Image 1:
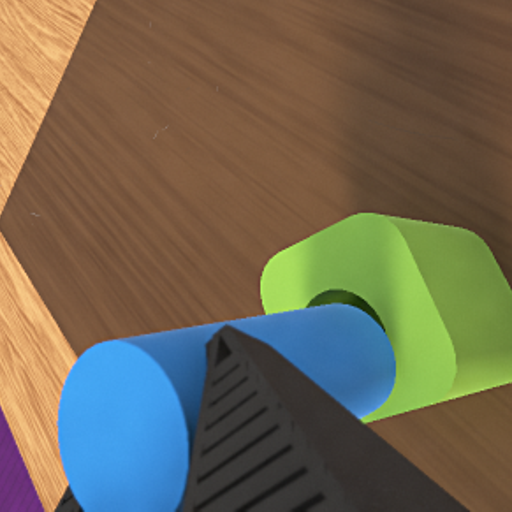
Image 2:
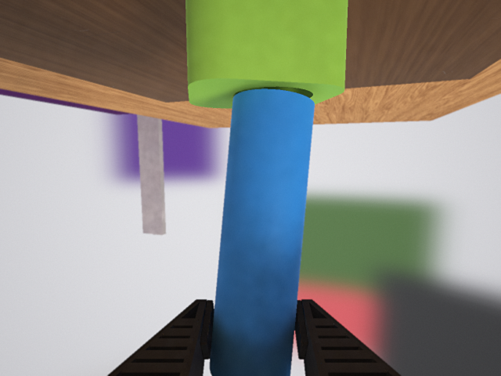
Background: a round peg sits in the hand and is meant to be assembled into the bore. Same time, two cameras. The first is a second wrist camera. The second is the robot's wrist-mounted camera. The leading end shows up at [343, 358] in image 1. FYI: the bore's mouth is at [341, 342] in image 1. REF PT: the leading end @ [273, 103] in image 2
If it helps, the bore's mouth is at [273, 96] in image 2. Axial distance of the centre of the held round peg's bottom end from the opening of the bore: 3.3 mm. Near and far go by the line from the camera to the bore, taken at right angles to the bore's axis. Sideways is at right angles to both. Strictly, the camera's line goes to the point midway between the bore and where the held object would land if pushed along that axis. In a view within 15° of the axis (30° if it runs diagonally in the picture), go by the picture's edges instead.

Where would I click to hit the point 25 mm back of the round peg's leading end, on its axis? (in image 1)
[301, 372]
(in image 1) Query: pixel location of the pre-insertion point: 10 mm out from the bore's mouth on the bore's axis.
[320, 344]
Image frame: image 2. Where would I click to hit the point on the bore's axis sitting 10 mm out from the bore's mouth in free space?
[272, 125]
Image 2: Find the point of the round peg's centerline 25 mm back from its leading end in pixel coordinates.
[266, 177]
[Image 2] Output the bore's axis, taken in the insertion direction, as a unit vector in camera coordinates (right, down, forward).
[0.00, -0.99, -0.12]
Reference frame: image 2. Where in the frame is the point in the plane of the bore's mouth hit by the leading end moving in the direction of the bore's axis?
[273, 93]
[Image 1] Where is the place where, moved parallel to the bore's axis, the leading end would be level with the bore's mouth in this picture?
[350, 357]
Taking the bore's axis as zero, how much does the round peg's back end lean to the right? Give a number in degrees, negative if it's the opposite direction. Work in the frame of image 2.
-4.6
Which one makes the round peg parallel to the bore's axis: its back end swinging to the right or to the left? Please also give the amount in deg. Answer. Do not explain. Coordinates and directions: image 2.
4.6° right
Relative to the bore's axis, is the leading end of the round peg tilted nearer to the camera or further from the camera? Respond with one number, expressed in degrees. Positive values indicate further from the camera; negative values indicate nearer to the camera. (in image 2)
6.9
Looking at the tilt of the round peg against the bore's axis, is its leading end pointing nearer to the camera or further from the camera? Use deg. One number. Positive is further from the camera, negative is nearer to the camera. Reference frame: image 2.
6.9
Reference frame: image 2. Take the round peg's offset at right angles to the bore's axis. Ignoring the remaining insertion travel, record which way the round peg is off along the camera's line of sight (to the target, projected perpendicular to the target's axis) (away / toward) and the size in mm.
Toward, 4.3 mm
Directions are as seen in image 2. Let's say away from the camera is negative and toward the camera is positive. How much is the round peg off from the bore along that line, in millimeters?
+4.3 mm
